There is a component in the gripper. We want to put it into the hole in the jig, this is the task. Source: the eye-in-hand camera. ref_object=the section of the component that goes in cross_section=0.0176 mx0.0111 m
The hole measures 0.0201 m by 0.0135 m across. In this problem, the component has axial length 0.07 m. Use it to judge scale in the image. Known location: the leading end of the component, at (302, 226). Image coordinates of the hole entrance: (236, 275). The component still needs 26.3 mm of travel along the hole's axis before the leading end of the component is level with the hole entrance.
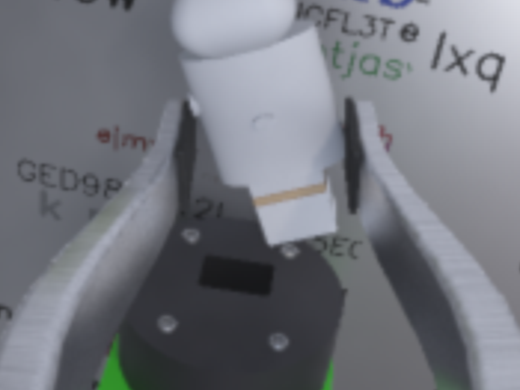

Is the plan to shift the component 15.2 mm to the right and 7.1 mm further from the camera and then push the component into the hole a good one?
Not yet. That move goes the wrong way. Tilt the component's rear end 22 degrees to the right, pivoting on its tip. Roll it 5 degrees clockwise, as seen from its rear end. Move the component 15.2 mm to the left and 7.1 mm further from the camera. Then push it straight in.
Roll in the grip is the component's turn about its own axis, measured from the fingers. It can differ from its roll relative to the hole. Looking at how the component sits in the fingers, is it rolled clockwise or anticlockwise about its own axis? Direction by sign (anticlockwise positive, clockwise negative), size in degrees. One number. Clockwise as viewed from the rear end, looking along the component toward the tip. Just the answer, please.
0
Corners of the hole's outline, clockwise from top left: (205, 254), (275, 264), (270, 297), (197, 285)
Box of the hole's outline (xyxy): [197, 254, 275, 297]
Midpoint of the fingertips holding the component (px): (269, 125)
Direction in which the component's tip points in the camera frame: [0.26, 0.88, 0.39]
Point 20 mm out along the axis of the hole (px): (243, 219)
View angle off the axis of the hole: 48 degrees
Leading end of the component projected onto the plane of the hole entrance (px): (289, 300)
